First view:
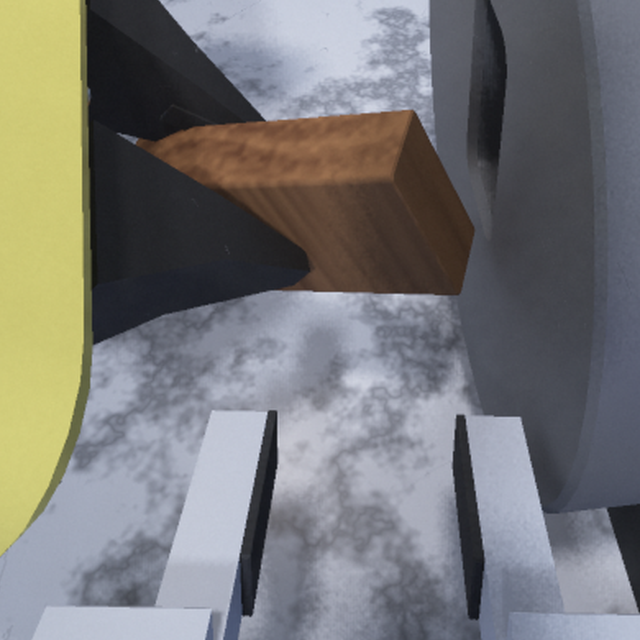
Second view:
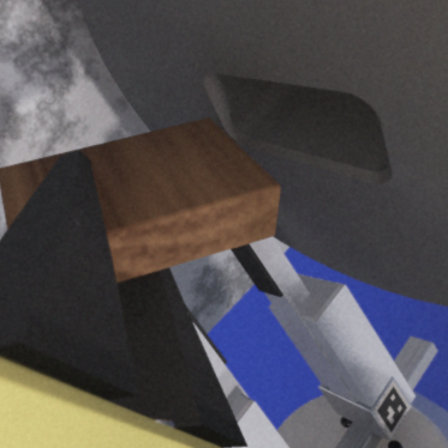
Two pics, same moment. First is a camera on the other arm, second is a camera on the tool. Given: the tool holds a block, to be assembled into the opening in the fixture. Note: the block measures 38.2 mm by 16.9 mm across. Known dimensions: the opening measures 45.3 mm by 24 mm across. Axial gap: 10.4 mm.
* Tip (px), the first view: [438, 206]
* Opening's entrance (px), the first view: [483, 115]
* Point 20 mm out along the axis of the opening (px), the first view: [381, 123]
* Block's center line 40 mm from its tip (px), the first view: [264, 210]
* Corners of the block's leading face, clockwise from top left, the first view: [414, 109], [475, 229], [460, 295], [392, 178]
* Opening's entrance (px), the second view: [286, 124]
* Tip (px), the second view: [239, 171]
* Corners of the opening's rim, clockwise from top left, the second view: [204, 77], [366, 102], [386, 182], [233, 139]
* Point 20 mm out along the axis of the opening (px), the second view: [236, 179]
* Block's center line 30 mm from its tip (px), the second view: [137, 198]
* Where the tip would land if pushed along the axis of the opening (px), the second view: [262, 146]
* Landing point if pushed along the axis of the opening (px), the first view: [492, 202]
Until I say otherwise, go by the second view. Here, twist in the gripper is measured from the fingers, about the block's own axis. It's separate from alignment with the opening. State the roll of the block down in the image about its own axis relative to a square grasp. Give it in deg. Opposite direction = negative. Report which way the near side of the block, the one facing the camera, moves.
-9
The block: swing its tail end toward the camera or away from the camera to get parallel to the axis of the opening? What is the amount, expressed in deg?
Away, 5°
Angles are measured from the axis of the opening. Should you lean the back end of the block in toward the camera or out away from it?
away
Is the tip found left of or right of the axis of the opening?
Left
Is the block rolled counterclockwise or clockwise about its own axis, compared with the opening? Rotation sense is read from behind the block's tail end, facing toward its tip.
Clockwise
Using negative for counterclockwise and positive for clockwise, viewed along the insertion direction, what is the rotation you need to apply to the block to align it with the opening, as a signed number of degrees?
-7°
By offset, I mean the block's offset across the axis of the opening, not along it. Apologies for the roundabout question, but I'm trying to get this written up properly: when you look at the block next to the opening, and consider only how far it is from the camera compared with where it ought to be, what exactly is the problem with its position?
It's too far from the camera
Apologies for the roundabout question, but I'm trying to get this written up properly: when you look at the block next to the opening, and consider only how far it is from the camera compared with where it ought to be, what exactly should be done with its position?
Move it closer to the camera
